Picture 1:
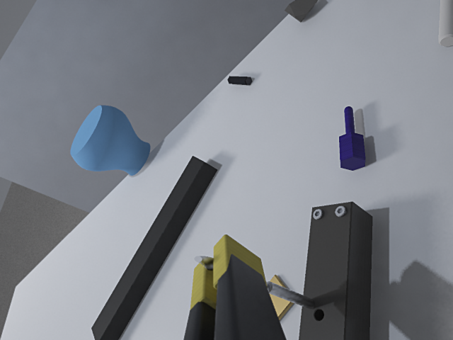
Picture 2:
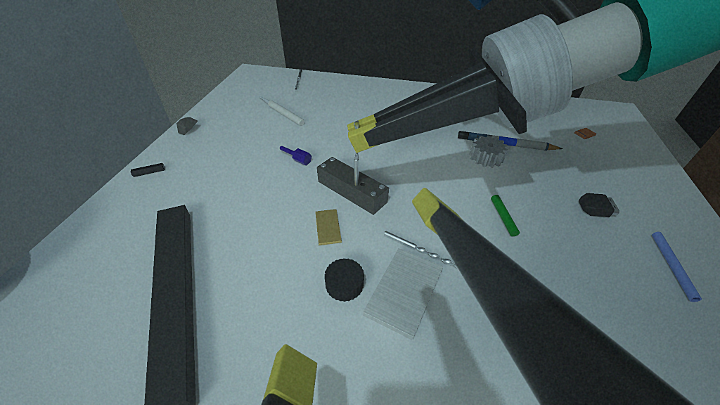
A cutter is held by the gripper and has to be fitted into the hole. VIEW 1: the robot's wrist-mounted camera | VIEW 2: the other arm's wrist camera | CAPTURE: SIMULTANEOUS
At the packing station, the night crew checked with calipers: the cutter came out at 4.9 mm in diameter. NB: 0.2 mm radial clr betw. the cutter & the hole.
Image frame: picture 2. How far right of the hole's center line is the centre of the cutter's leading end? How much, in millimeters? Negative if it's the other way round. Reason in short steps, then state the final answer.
Leading end at (356, 184), hole at (362, 184)
Gap along the axis ≈ 0.2 mm
Pushed straight in, it lands at (356, 184)
Its miss has a component of 6.3 px left
Scale that way ≈ 0.97 px/mm
Offset = 6.3 / 0.97 = 6.5 mm
Final answer: -6.5
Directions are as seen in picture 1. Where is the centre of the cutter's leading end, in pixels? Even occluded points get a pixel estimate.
(311, 304)
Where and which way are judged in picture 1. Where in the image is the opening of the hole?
(318, 314)
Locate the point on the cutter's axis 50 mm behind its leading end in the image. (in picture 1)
(240, 276)
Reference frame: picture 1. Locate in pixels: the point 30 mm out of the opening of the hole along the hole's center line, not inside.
(279, 299)
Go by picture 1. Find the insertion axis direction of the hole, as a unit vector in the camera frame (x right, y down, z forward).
[0.71, 0.43, 0.56]
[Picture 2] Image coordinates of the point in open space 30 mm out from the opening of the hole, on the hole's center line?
(363, 160)
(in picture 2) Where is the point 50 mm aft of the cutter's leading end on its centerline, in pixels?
(356, 144)
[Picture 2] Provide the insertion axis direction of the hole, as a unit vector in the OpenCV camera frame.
[-0.01, 0.71, 0.71]
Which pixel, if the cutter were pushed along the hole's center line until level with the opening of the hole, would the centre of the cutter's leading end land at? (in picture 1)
(311, 304)
